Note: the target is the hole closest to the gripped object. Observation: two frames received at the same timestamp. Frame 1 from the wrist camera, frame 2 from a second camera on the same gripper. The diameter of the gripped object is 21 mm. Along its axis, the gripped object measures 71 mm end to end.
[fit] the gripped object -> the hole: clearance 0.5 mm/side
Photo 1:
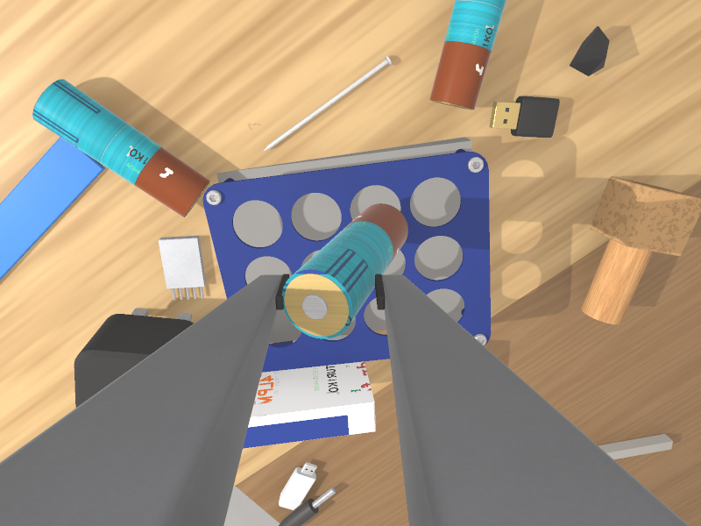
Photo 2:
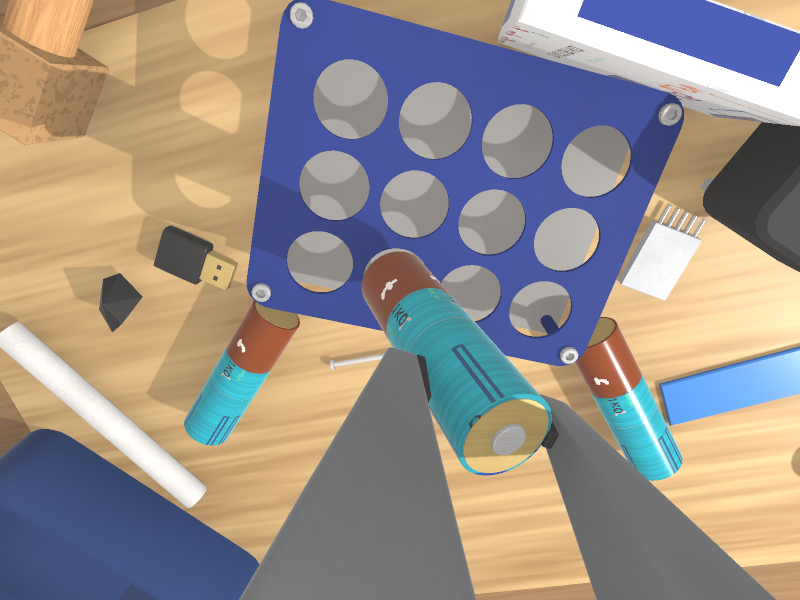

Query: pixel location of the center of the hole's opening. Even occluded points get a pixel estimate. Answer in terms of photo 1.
[375, 210]
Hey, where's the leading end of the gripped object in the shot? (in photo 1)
[382, 228]
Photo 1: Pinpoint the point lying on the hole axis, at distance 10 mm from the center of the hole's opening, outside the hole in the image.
[376, 216]
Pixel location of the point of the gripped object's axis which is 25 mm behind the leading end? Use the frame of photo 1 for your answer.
[364, 249]
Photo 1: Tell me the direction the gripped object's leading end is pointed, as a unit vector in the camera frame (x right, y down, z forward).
[0.32, -0.37, 0.87]
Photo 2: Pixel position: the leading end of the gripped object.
[394, 282]
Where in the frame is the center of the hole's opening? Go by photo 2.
[395, 279]
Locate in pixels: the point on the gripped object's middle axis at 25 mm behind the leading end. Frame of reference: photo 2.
[423, 323]
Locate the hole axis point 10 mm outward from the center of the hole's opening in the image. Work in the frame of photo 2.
[396, 291]
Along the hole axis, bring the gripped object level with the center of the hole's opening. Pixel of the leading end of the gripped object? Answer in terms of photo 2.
[393, 267]
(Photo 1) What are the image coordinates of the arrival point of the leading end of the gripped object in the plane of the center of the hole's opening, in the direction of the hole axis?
[380, 219]
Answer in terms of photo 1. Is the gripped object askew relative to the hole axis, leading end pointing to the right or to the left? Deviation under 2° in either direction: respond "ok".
Right
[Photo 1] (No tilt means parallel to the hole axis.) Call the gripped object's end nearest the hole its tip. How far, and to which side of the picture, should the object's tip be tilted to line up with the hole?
19° to the left
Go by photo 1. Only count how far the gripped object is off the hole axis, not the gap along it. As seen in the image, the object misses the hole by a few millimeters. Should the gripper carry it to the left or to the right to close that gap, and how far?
To the left, 1.4 mm
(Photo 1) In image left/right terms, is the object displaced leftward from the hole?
No
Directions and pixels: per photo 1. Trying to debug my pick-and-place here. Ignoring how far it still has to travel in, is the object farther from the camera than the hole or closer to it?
Farther
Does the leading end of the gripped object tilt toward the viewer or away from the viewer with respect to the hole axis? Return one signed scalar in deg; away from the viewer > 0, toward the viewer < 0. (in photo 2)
-7
